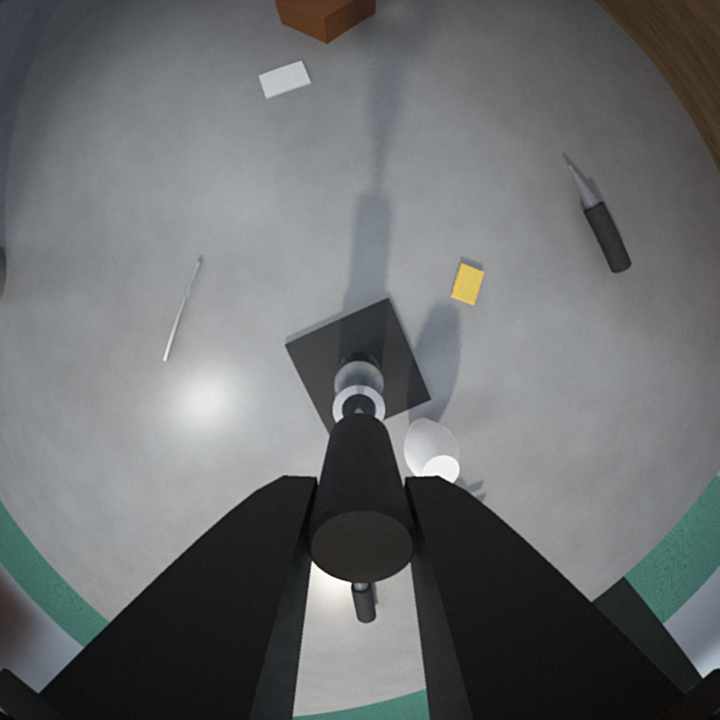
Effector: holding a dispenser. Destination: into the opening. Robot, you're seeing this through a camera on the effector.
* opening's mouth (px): (358, 410)
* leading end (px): (358, 411)
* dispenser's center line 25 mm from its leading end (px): (359, 432)
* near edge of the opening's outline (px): (359, 393)
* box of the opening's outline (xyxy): [341, 393, 376, 426]
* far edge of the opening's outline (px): (358, 426)
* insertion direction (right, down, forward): [0.00, -0.20, 0.98]
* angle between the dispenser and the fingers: 6 degrees
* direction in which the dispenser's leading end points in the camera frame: [-0.01, -0.13, 0.99]
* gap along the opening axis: 0.23 cm
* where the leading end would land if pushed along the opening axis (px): (358, 409)
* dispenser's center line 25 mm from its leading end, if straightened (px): (358, 437)
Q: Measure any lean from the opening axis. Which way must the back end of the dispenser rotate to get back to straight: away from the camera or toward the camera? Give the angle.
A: Away from the camera, 4°
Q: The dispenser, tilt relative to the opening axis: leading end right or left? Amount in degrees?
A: 0 degrees
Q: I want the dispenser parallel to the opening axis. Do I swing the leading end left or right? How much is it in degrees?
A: 0 degrees
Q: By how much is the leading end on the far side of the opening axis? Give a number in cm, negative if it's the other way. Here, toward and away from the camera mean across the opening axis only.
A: -0.05
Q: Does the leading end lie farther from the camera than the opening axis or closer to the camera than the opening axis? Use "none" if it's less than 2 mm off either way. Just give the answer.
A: none
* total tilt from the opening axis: 4 degrees
